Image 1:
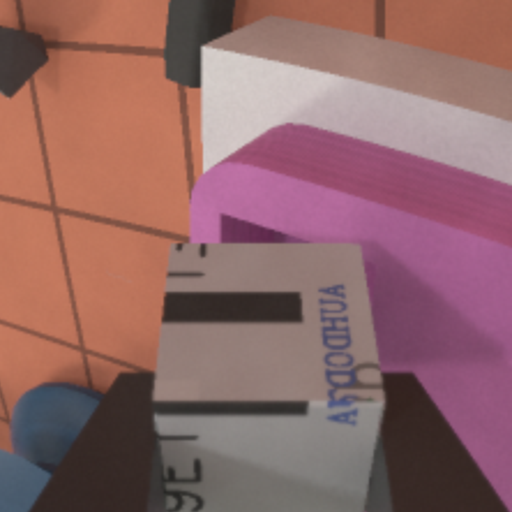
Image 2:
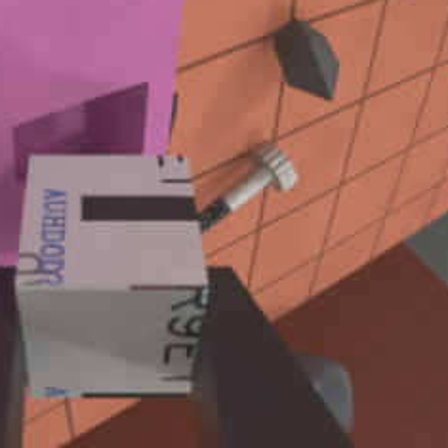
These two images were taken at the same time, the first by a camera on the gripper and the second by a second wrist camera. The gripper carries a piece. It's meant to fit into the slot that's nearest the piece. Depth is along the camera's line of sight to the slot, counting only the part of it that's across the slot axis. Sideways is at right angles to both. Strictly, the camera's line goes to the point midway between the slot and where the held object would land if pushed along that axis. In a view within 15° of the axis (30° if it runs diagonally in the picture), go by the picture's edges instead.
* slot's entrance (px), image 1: [291, 309]
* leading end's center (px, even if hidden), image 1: [264, 313]
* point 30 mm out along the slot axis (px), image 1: [195, 406]
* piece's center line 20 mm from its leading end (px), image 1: [266, 402]
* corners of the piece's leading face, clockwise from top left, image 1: [173, 244], [356, 244], [343, 375], [183, 375]
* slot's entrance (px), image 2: [82, 162]
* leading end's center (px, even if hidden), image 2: [107, 213]
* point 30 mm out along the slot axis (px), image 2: [170, 258]
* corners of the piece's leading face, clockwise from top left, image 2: [32, 156], [184, 156], [173, 264], [40, 264]
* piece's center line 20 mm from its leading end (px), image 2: [109, 286]
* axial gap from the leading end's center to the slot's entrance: 10.3 mm
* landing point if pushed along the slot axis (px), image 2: [81, 183]
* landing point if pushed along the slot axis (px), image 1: [294, 284]
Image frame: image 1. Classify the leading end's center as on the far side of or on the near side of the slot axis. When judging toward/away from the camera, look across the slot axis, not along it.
near side
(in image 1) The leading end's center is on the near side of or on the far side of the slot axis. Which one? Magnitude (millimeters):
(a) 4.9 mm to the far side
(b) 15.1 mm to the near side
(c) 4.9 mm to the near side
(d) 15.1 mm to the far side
c
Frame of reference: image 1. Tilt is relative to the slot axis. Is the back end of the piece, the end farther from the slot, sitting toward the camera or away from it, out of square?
Toward the camera
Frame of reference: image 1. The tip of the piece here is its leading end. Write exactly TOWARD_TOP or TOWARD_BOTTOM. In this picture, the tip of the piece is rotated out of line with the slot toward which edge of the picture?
TOWARD_TOP
